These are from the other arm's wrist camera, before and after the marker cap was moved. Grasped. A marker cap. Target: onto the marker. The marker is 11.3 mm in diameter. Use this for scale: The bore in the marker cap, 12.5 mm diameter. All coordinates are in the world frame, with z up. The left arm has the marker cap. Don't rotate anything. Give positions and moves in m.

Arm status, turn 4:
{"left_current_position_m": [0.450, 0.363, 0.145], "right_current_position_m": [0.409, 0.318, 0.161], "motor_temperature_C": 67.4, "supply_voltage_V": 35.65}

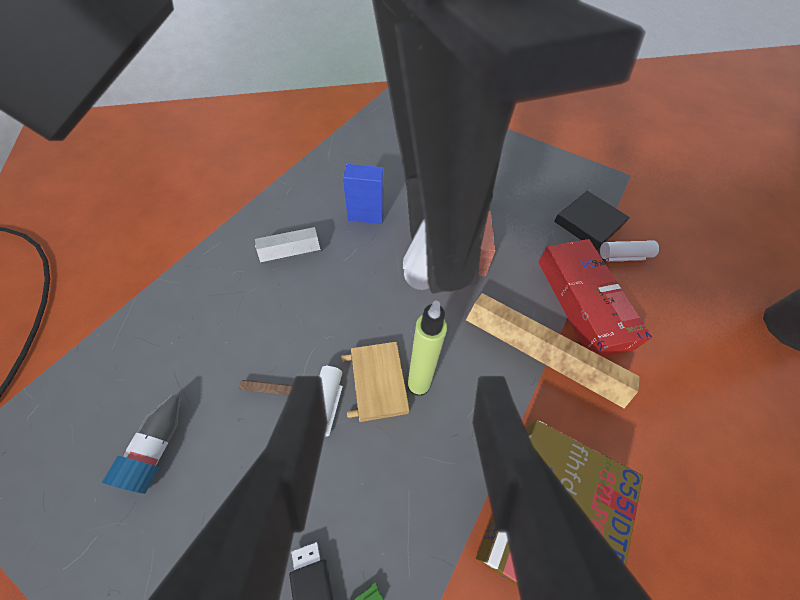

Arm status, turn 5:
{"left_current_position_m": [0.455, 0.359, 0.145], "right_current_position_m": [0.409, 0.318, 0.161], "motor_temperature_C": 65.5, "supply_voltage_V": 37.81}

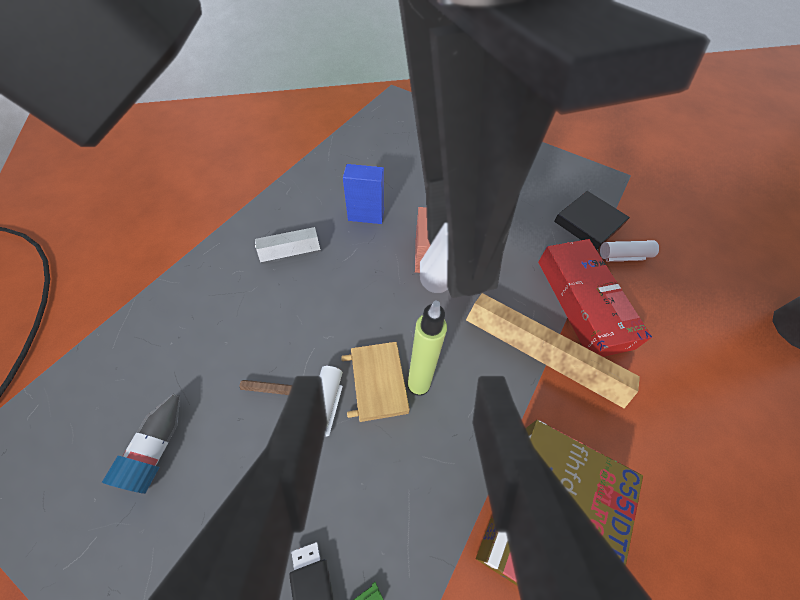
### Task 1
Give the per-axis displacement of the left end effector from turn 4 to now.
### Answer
[0.005, -0.004, 0.000]
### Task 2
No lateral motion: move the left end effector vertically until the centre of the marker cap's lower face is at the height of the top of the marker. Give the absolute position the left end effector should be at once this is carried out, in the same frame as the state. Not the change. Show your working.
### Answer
Now at [0.455, 0.359, 0.145]
Move by [0.000, 0.000, -0.013]
x: 0.455 + 0.000 = 0.455
y: 0.359 + 0.000 = 0.359
z: 0.145 - 0.013 = 0.132
So: [0.455, 0.359, 0.132]
